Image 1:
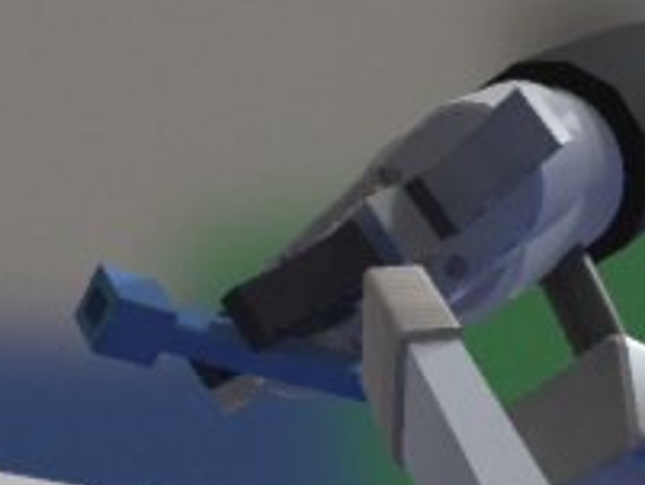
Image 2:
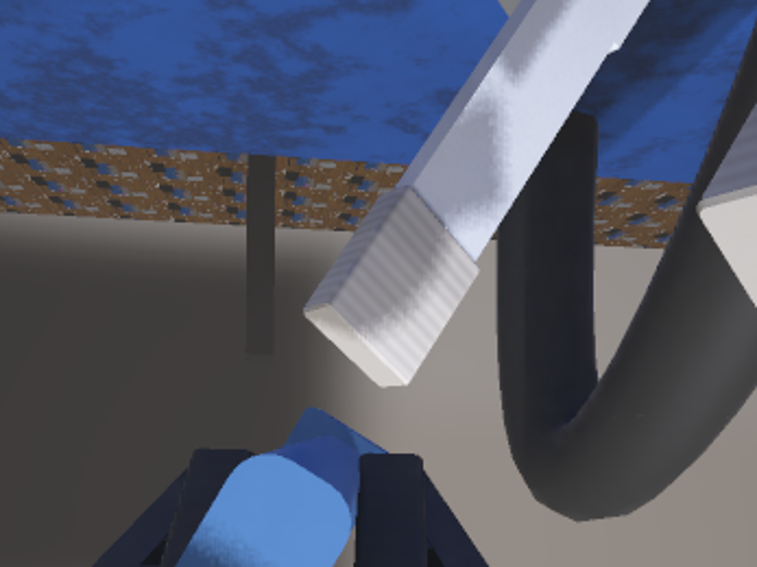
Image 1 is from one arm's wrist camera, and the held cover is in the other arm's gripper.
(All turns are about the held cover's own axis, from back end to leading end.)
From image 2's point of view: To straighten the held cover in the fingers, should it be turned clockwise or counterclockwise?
counterclockwise
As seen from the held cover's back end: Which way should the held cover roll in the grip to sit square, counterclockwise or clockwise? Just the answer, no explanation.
counterclockwise
